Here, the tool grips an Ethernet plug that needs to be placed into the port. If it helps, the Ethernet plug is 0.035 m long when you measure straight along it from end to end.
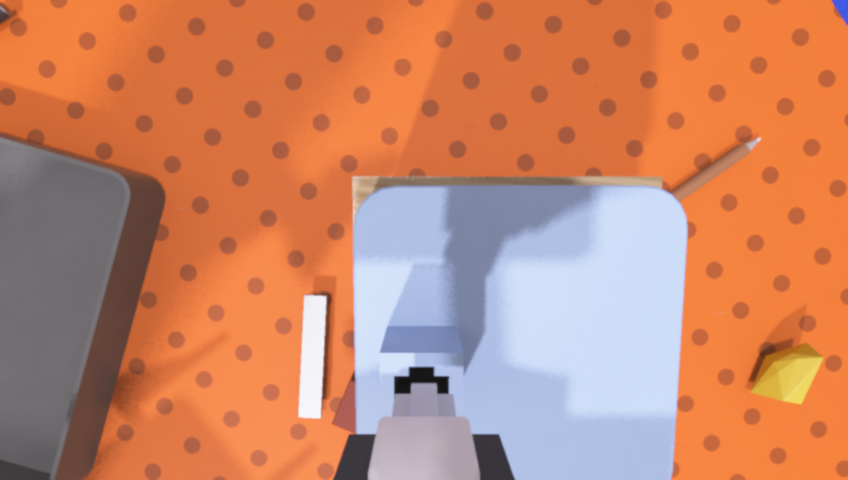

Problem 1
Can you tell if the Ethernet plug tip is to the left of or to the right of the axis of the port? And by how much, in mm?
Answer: right, 0.6 mm
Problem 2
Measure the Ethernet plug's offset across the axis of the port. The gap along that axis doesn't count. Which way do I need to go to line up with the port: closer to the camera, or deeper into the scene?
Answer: Deeper into the scene.
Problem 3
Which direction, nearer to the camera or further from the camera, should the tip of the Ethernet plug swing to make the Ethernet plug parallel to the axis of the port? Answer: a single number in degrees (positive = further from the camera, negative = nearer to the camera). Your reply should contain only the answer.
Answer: 0
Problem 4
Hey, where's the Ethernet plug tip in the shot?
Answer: (424, 409)
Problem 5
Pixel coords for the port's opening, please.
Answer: (421, 392)
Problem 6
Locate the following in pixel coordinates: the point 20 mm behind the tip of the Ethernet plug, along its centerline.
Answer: (424, 469)
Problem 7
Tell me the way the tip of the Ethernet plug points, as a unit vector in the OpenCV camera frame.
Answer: [0.00, -0.11, 0.99]
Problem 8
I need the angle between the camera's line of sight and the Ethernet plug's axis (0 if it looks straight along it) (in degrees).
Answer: 26°
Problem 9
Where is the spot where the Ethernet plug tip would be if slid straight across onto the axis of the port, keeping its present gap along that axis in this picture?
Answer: (421, 413)
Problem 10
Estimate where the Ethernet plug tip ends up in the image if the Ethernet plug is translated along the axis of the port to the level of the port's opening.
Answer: (424, 388)
